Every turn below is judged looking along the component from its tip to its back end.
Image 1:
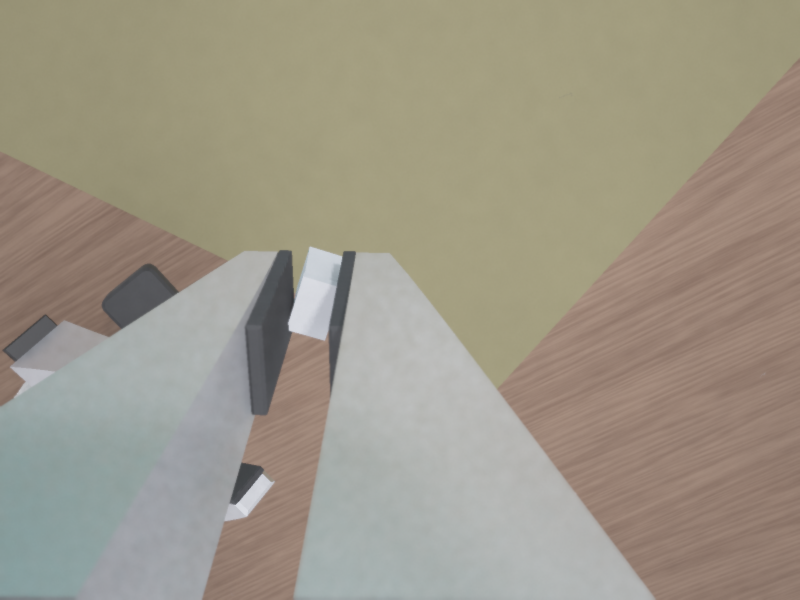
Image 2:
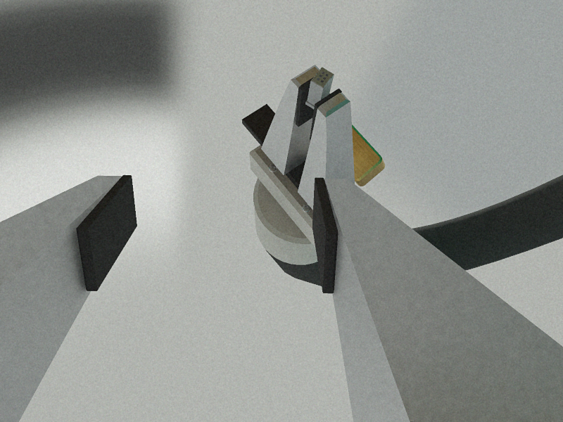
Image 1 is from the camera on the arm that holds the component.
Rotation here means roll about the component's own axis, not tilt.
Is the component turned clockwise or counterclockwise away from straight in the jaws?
Counterclockwise
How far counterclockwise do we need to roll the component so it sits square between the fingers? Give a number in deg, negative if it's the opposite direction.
-18.3
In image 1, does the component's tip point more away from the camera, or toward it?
Away
